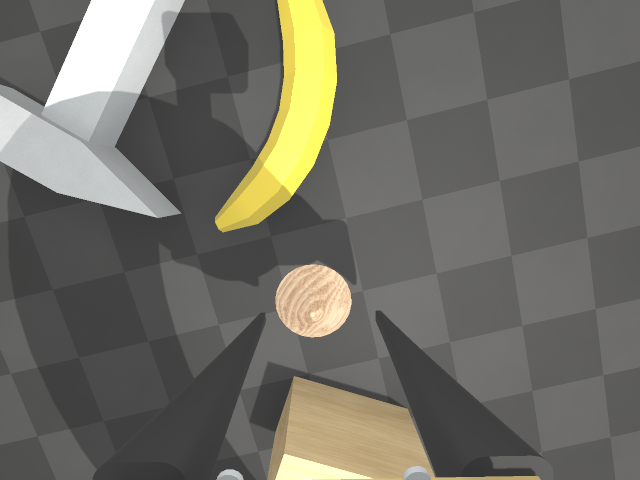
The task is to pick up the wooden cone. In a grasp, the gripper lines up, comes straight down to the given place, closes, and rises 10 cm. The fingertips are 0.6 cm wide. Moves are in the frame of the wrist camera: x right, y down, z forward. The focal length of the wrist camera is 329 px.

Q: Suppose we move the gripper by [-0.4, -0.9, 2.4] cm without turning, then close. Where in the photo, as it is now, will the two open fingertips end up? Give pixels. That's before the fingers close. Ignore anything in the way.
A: [265, 291] and [361, 289]

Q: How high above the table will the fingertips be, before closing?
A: 1.2 cm

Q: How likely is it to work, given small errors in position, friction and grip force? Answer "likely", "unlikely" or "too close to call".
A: unlikely

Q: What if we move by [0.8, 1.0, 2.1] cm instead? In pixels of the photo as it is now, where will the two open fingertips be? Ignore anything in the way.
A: [285, 325] and [383, 323]

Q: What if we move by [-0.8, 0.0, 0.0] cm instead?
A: [248, 317] and [358, 315]

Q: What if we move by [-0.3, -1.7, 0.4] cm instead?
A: [260, 282] and [368, 280]

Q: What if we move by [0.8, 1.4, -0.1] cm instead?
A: [281, 346] and [392, 345]

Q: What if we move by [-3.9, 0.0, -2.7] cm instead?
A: [162, 332] and [293, 330]

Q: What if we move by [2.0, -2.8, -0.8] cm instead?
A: [304, 262] and [420, 260]

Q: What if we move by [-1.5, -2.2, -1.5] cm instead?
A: [226, 277] and [347, 275]
